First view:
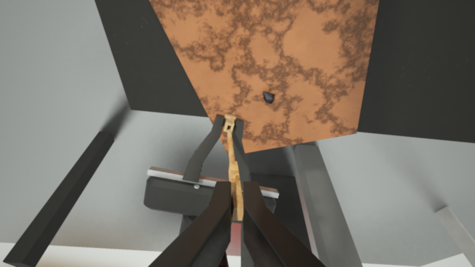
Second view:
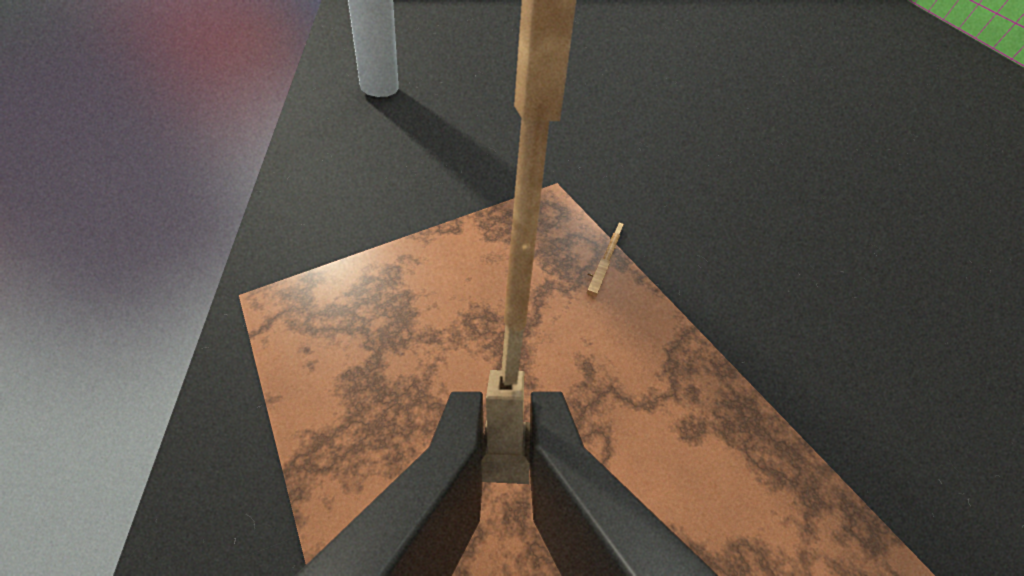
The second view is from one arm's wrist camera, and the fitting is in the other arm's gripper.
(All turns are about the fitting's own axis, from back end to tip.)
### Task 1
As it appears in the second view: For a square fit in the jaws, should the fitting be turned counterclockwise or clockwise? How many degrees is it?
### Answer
7° counterclockwise
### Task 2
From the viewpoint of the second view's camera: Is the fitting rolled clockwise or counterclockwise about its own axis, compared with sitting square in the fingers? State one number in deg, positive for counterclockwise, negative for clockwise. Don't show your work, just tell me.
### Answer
-7
